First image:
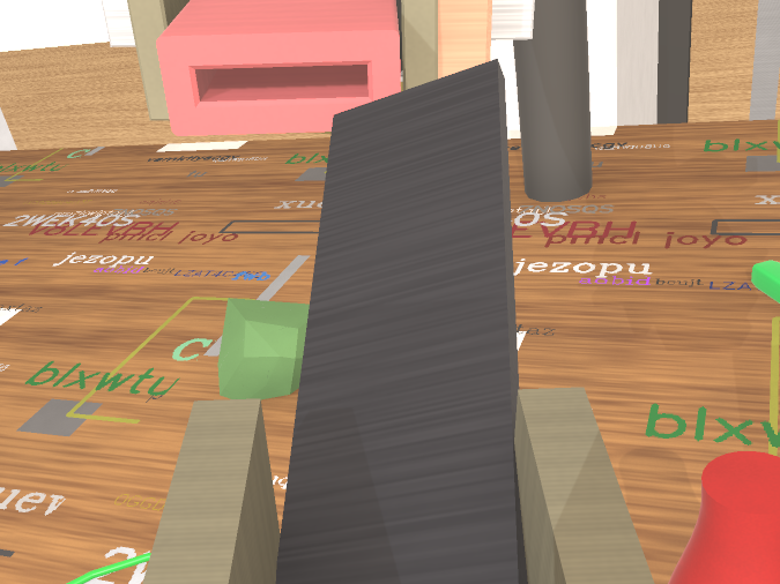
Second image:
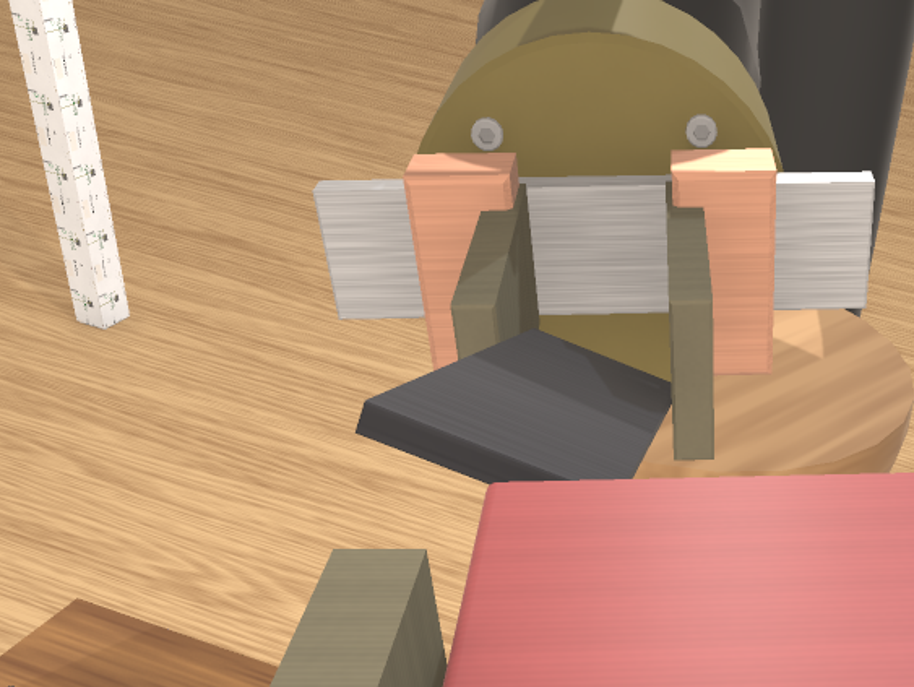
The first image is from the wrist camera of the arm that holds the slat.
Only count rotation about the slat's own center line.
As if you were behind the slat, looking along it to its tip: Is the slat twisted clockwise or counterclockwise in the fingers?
counterclockwise
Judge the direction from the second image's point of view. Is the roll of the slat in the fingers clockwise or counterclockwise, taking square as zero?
clockwise
